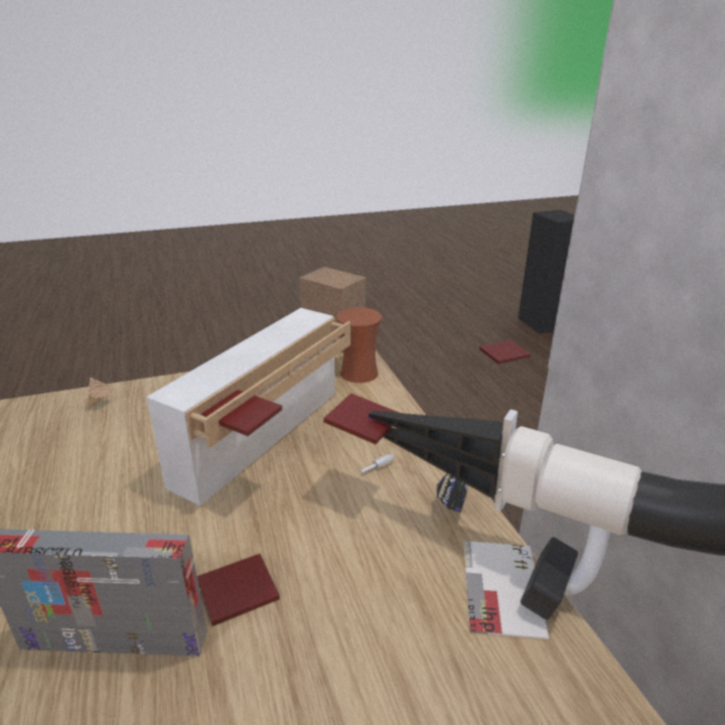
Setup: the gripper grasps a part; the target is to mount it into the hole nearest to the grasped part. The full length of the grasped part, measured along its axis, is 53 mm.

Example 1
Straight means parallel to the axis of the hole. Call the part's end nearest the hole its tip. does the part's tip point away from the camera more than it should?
no
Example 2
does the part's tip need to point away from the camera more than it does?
yes
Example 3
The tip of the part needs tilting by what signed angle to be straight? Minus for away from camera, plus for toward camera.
-5°
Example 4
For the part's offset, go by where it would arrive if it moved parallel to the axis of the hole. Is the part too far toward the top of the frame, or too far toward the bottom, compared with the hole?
Too far toward the bottom
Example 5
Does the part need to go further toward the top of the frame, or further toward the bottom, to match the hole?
Further toward the top
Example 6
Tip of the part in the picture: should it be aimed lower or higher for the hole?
lower
